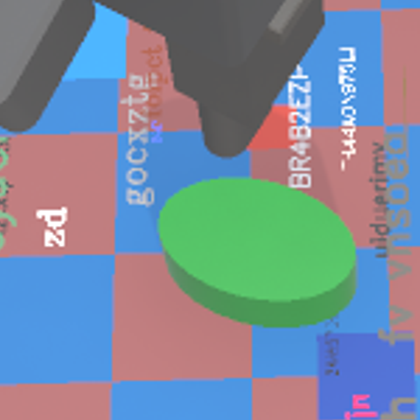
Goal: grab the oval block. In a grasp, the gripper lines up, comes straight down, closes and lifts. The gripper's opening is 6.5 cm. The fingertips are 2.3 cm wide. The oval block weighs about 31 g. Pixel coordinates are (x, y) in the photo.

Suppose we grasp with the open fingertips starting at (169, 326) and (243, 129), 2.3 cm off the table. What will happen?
The fingers miss it, and close on air.
